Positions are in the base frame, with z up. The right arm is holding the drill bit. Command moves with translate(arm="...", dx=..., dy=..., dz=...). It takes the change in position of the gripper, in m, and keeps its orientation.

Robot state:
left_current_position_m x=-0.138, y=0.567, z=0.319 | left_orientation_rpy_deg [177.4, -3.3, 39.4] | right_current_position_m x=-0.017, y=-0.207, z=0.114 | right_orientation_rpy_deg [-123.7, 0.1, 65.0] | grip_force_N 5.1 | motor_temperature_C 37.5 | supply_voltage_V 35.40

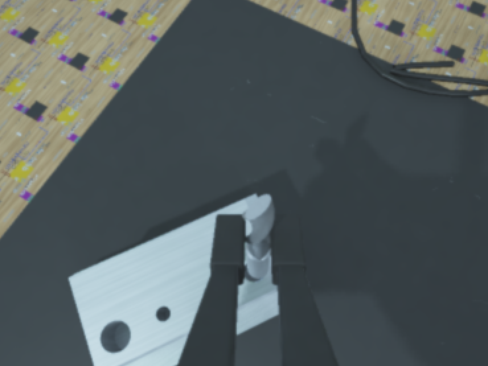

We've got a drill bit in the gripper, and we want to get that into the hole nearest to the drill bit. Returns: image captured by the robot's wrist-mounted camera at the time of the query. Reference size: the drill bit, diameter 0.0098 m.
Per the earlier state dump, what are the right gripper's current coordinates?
x=-0.017, y=-0.207, z=0.114
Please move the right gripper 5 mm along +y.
translate(arm="right", dx=0.000, dy=0.005, dz=0.000)
